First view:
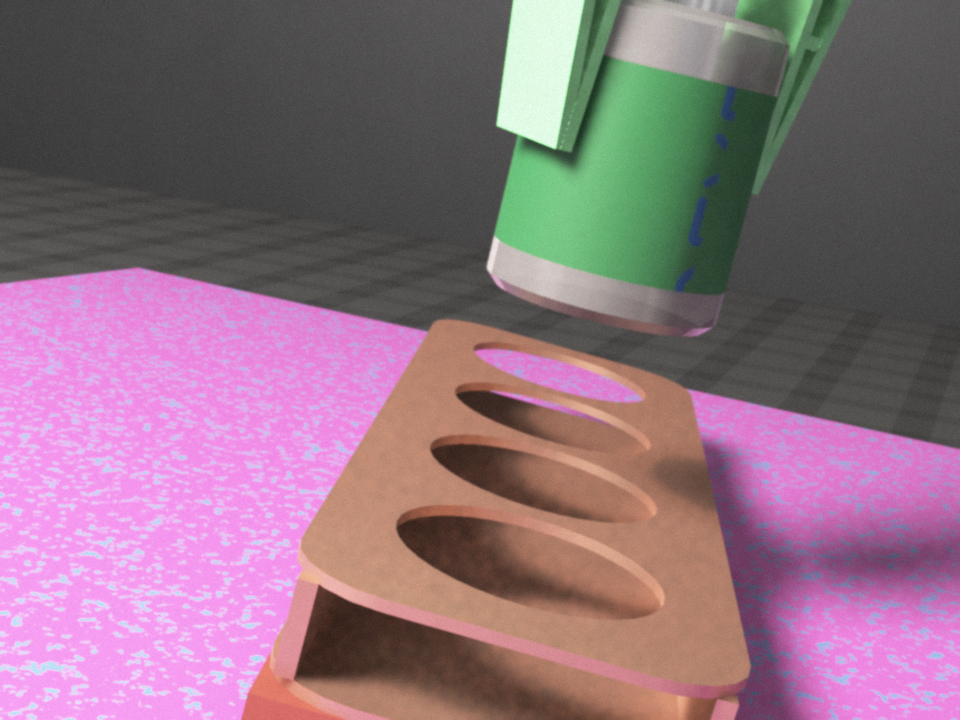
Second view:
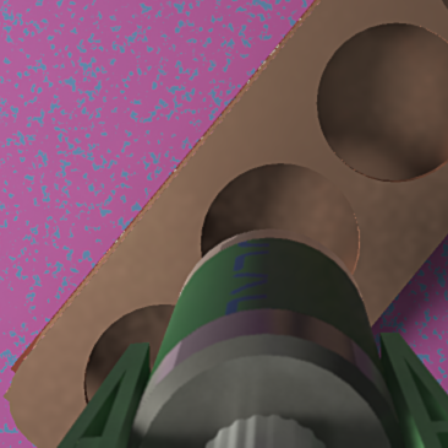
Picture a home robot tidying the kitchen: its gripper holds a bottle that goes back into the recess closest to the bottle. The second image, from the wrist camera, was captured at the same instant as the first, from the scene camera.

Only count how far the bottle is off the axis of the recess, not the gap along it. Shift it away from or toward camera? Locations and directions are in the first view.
Away
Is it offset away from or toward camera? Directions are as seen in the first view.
Toward
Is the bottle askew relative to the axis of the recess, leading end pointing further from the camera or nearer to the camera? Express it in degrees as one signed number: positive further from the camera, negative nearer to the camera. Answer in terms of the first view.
0
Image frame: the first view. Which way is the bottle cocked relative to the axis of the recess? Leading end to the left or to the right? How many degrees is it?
2° right
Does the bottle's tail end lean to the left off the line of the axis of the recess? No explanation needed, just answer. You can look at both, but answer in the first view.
Yes
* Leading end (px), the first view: x=598, y=305
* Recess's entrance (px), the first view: x=543, y=476
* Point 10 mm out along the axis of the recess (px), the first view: x=558, y=425
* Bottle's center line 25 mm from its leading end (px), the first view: x=634, y=164
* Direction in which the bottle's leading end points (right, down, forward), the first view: [-0.23, 0.95, 0.20]
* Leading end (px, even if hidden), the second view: x=270, y=321
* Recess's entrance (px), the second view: x=280, y=243
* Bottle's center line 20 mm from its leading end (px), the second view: x=269, y=368
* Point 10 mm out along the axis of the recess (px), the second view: x=281, y=257
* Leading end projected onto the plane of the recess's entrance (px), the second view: x=269, y=260
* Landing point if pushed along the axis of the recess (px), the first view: x=546, y=485
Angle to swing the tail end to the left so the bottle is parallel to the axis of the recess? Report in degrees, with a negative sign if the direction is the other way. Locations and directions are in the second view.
-1
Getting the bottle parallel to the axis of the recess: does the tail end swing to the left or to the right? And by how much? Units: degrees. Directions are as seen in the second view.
1° right
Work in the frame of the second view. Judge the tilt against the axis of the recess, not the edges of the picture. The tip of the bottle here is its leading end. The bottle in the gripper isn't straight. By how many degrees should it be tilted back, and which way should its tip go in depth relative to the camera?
2°, tip toward the camera
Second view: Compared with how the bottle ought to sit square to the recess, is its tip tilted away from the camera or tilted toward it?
Away from the camera
